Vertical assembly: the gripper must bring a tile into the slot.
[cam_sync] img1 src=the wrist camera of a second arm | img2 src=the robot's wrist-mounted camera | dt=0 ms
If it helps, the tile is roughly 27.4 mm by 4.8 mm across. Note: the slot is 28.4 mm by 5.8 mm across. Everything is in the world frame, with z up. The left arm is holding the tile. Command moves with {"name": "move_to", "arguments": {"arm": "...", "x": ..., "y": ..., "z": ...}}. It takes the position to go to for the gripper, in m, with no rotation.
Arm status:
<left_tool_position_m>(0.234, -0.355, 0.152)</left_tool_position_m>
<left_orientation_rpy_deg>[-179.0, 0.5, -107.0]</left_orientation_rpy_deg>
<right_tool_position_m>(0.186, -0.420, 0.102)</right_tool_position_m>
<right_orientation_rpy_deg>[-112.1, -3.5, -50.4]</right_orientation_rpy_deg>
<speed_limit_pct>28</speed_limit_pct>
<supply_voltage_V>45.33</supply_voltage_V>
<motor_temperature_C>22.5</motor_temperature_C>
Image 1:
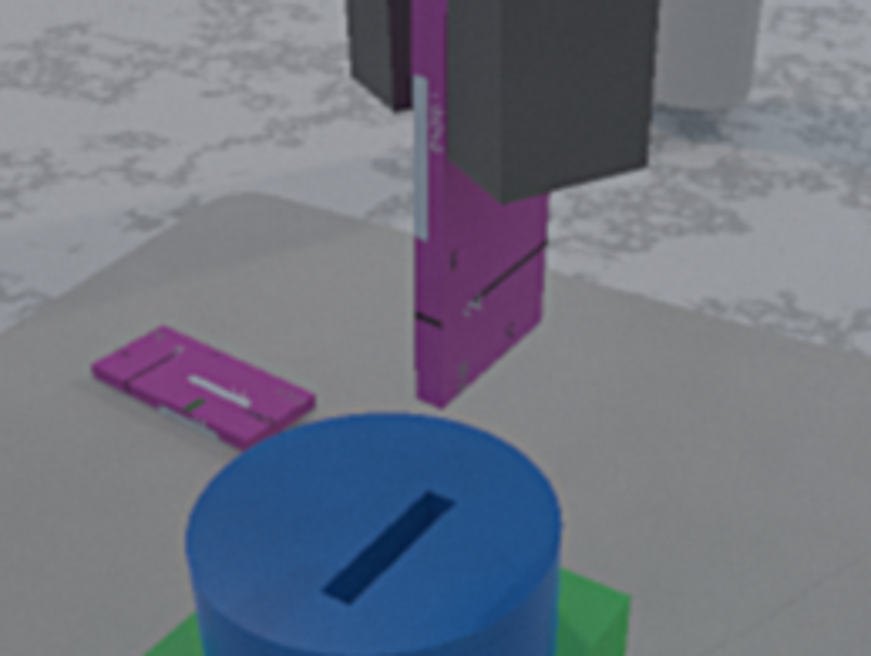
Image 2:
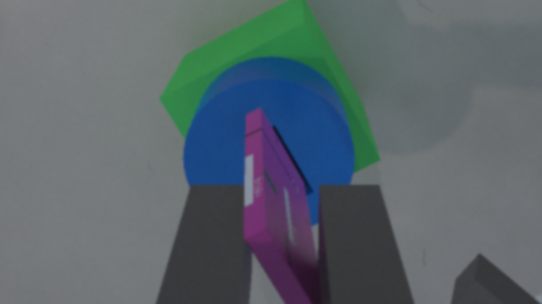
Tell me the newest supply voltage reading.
45.33 V
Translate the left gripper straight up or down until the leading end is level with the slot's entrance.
{"name": "move_to", "arguments": {"arm": "left", "x": 0.234, "y": -0.355, "z": 0.125}}
